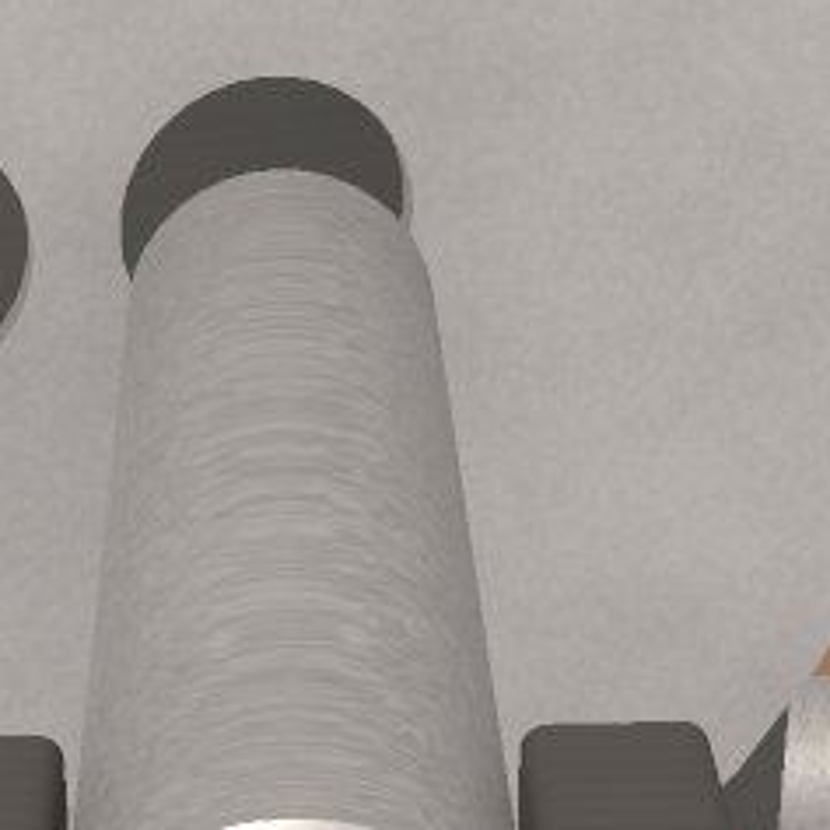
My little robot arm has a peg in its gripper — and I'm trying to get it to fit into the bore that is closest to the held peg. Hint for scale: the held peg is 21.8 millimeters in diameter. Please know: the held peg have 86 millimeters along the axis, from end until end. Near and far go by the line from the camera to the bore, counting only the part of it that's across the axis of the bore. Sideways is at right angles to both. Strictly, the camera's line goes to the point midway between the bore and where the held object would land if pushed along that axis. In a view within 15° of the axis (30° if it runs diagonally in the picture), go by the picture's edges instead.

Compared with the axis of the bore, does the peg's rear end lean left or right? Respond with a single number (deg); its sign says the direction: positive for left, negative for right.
10
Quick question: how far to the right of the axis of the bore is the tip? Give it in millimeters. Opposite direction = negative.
-2
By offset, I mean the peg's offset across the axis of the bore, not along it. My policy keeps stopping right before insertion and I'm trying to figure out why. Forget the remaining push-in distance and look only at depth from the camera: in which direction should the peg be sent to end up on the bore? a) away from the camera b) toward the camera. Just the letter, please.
b
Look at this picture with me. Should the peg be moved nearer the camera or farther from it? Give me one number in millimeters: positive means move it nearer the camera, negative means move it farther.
+2 mm
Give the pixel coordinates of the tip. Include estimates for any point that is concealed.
(280,305)
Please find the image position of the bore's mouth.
(267,222)
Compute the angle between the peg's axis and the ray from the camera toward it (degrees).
22
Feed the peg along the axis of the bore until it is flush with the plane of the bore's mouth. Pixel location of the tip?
(256,262)
